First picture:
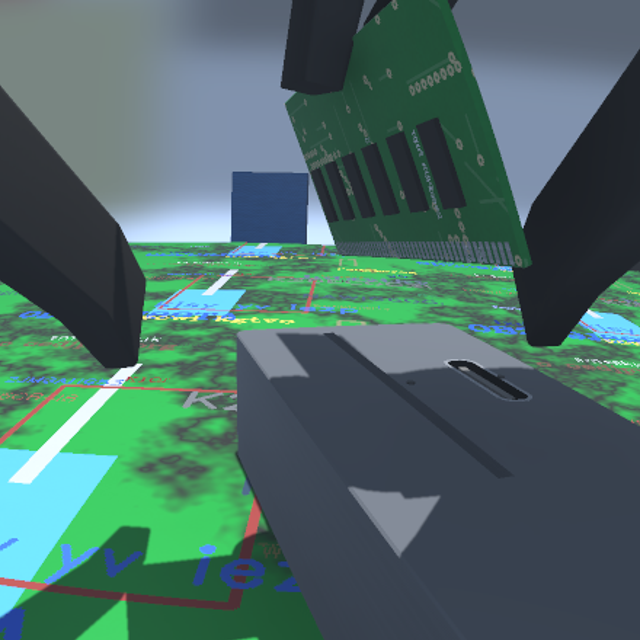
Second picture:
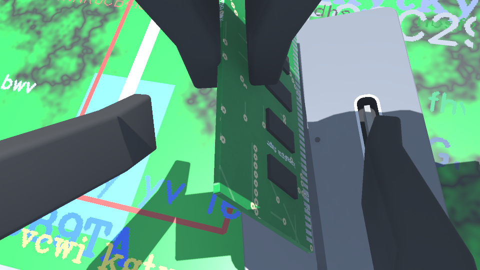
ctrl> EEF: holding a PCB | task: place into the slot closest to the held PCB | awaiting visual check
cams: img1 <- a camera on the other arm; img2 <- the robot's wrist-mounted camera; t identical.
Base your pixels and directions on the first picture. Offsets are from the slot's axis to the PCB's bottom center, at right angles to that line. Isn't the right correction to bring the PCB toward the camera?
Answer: No
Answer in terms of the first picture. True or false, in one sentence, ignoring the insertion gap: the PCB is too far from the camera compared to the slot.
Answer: False, it is not too far from the camera.
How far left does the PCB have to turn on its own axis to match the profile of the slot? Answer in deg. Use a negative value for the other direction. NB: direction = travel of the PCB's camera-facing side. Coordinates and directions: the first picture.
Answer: -1
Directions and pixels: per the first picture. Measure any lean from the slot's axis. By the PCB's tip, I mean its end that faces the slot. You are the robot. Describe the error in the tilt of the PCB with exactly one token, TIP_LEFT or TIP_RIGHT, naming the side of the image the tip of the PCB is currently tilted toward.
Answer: TIP_RIGHT
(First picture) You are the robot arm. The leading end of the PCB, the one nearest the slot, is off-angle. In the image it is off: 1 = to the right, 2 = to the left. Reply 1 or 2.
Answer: 1
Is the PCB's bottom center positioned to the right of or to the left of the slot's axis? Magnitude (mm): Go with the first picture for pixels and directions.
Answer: Right, 0.8 mm
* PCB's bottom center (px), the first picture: (405, 257)
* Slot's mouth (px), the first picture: (393, 384)
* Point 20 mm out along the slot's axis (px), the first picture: (399, 297)
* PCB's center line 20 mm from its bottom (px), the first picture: (375, 168)
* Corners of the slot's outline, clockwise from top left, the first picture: (323, 333), (334, 333), (512, 473), (495, 476)
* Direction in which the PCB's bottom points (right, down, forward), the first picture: [0.33, 0.88, 0.34]
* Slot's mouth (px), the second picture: (305, 141)
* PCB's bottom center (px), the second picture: (300, 110)
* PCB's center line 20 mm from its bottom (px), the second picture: (270, 77)
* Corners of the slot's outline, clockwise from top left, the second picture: (288, 40), (296, 39), (327, 267), (317, 268)
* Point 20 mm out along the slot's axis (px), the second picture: (301, 118)
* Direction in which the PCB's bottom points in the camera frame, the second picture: [0.53, 0.45, 0.72]
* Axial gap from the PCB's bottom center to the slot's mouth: 28.9 mm
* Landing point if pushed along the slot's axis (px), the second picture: (306, 145)
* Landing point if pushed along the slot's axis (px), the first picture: (396, 386)
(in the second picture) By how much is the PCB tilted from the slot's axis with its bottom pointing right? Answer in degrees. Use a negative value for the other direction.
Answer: 20
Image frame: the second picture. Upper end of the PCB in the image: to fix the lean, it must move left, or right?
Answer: right
